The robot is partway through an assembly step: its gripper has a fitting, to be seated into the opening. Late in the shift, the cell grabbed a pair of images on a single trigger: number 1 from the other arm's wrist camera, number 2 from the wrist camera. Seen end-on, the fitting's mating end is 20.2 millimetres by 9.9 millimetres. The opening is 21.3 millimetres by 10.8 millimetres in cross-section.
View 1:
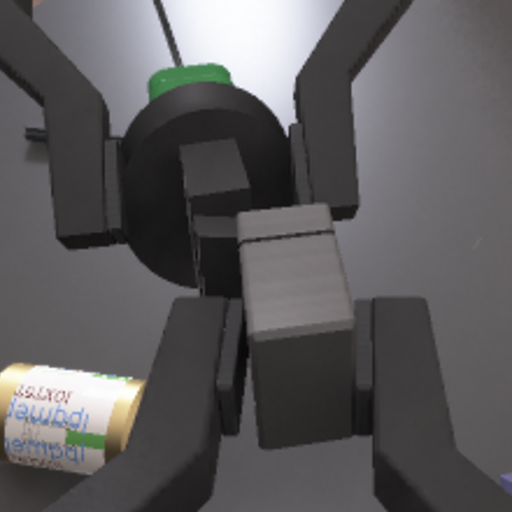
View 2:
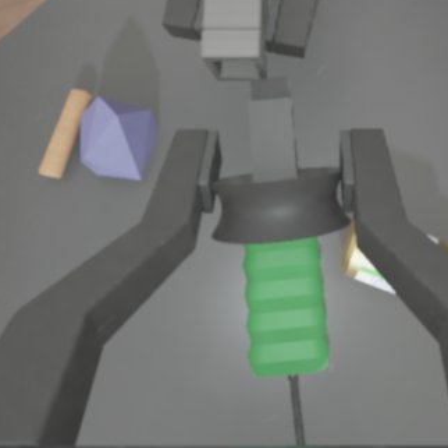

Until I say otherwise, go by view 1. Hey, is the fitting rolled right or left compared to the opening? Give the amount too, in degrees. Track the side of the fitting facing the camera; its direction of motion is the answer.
0°
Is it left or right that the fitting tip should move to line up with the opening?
Right
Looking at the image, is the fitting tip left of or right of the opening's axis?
Left
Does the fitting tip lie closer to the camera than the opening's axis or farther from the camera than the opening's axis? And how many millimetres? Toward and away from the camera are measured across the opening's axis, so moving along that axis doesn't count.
Farther, 3 mm
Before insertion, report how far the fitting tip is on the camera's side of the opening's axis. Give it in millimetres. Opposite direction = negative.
-3
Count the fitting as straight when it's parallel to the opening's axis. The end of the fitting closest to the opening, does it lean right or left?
It leans right.
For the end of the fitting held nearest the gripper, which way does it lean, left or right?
left
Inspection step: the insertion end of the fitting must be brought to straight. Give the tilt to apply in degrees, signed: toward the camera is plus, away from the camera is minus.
-7°
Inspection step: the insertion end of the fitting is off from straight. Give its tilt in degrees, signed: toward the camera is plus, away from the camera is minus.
7°
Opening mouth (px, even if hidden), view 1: (285, 265)
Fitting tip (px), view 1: (231, 278)
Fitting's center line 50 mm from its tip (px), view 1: (200, 146)
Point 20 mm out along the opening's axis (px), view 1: (273, 192)
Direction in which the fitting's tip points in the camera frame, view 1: [0.26, 0.44, -0.86]
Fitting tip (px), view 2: (270, 81)
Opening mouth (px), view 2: (236, 70)
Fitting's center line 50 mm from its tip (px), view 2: (285, 275)
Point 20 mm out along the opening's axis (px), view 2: (232, 144)
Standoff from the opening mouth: 2 mm
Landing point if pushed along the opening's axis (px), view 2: (271, 73)
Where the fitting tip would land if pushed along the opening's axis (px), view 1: (232, 287)
